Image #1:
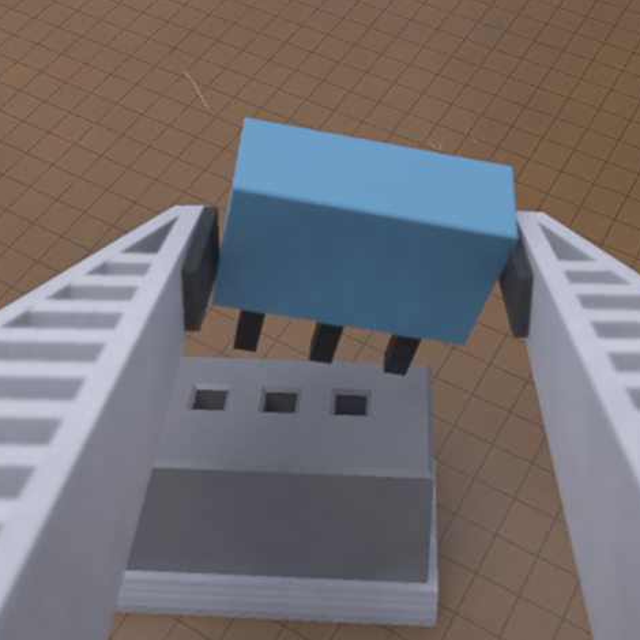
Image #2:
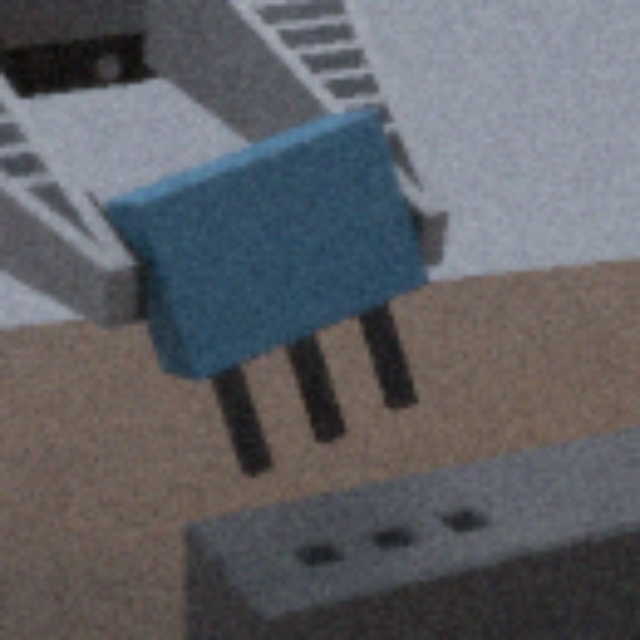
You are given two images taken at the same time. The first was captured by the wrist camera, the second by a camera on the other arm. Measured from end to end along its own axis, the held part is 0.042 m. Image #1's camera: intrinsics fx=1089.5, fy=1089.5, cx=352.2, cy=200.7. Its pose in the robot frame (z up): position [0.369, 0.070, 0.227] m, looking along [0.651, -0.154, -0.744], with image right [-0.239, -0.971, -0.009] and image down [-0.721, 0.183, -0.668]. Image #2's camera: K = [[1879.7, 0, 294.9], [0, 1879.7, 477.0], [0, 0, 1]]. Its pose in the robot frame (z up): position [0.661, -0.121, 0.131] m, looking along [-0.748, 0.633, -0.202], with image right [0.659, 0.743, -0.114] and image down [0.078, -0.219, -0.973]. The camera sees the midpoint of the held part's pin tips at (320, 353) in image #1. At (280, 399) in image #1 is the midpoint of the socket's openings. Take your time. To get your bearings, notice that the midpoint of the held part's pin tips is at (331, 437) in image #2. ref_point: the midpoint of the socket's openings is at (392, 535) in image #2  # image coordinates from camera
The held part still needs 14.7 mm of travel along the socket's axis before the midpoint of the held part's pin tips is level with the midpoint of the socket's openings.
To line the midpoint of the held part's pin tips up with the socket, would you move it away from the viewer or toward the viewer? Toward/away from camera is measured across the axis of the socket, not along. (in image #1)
Away
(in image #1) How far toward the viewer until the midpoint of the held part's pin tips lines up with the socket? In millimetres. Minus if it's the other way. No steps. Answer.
-6.4
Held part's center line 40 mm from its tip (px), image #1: (377, 184)
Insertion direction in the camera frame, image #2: [-0.02, 0.88, 0.47]
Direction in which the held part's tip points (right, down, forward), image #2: [0.30, 0.91, 0.29]
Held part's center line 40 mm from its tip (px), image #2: (245, 167)
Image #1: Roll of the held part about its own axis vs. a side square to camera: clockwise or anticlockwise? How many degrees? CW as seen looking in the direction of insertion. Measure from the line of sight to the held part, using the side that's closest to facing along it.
Anticlockwise, 12°
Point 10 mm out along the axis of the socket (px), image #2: (395, 474)
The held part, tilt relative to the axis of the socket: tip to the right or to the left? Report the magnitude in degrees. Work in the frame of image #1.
Left, 11°
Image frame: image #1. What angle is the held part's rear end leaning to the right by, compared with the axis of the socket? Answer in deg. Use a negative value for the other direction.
+11
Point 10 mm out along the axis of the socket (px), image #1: (278, 352)
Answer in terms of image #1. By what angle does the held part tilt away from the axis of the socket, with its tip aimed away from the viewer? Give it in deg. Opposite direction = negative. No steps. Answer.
+18
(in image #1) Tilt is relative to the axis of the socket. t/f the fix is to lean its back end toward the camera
false
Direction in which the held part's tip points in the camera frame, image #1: [-0.21, 0.66, 0.73]
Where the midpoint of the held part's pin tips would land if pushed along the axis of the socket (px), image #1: (321, 423)
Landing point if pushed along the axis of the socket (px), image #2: (328, 527)
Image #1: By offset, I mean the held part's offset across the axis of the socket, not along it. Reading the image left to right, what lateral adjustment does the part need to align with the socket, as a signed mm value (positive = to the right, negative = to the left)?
-6.8 mm
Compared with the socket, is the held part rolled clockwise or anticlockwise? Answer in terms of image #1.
Anticlockwise
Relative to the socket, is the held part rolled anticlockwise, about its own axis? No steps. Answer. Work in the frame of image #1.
Yes
